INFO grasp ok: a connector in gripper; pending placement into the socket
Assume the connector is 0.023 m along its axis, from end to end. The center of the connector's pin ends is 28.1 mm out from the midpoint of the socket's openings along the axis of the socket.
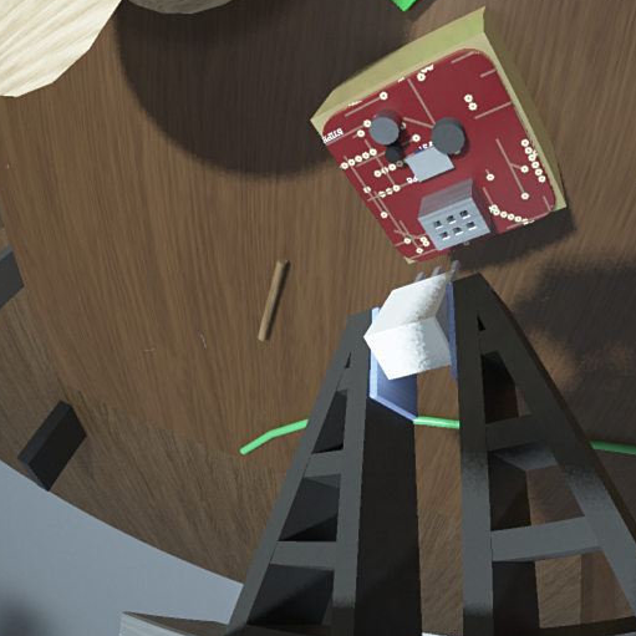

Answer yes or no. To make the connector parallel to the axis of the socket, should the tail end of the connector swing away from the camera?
yes

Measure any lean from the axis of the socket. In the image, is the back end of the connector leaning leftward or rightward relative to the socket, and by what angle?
Leftward, 8.2°

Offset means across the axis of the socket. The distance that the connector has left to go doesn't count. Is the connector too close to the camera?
Yes.

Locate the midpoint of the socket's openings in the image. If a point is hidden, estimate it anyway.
x=454, y=225

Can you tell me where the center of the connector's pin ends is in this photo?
x=443, y=277

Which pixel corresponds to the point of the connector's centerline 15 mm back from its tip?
x=423, y=321

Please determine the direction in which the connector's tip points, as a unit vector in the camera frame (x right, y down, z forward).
[0.28, -0.38, 0.88]

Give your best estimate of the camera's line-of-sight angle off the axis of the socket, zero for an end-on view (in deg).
35.0

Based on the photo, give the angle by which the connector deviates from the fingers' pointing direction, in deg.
31.1

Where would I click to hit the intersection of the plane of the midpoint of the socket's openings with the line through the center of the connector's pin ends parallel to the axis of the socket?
x=452, y=195

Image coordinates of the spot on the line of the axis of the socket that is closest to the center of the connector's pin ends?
x=445, y=309
